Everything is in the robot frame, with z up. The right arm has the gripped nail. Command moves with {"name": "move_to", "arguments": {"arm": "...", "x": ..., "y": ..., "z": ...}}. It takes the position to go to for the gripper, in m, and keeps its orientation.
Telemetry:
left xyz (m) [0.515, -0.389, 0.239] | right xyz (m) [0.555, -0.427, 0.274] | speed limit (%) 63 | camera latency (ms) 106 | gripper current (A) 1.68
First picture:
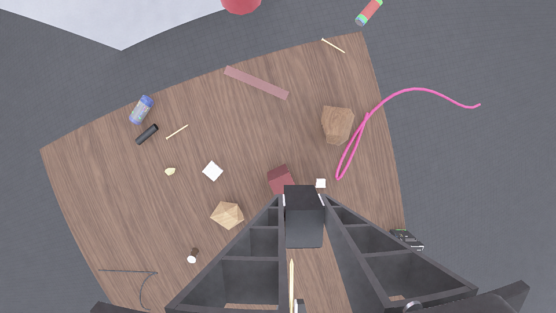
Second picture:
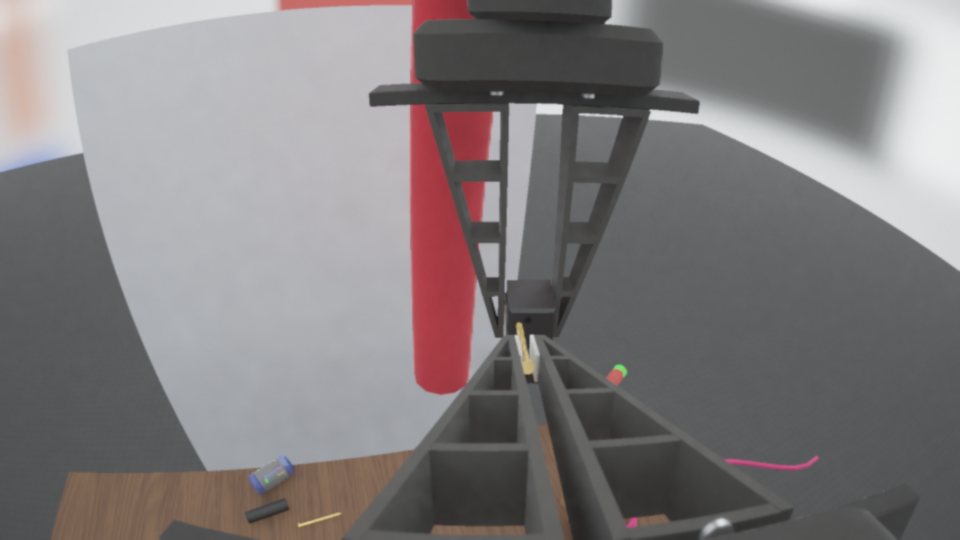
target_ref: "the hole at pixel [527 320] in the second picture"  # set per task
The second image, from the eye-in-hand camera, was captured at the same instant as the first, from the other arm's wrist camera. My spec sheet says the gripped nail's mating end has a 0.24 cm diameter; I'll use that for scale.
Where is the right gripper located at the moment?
[0.555, -0.427, 0.274]
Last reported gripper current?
1.68 A
